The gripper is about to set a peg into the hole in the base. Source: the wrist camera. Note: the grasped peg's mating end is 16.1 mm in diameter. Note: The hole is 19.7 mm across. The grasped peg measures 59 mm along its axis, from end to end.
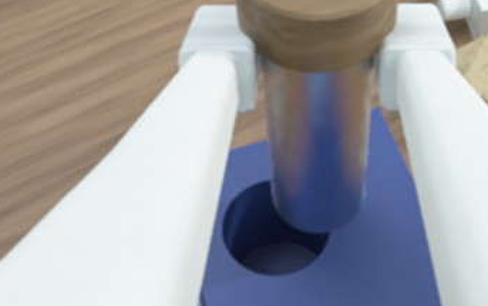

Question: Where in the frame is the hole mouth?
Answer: (276, 225)
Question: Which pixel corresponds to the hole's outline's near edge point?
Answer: (277, 275)
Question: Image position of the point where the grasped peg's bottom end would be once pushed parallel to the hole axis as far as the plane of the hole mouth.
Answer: (318, 217)
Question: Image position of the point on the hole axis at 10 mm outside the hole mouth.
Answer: (273, 197)
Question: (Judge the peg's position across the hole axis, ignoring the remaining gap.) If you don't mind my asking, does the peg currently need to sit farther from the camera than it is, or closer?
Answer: closer
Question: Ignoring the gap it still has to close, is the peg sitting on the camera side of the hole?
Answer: No
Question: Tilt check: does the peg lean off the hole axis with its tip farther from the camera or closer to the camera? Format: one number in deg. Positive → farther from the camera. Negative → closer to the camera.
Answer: 0
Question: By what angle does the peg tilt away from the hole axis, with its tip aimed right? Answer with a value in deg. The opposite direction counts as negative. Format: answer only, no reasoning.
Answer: 0
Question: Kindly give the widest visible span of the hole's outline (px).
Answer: 109
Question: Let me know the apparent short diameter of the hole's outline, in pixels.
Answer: 96
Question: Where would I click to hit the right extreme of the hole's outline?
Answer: (330, 223)
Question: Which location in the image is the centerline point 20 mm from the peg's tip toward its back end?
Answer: (318, 130)
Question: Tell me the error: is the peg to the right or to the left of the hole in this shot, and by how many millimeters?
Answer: To the right, 7.7 millimeters
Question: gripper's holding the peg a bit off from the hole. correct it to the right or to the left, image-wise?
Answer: to the left
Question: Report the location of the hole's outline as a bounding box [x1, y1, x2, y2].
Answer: [222, 179, 330, 275]
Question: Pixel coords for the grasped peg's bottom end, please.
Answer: (318, 195)
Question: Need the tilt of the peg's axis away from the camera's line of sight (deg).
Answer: 31
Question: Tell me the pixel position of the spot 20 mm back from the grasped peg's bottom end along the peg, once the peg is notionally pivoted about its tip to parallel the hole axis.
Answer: (318, 130)
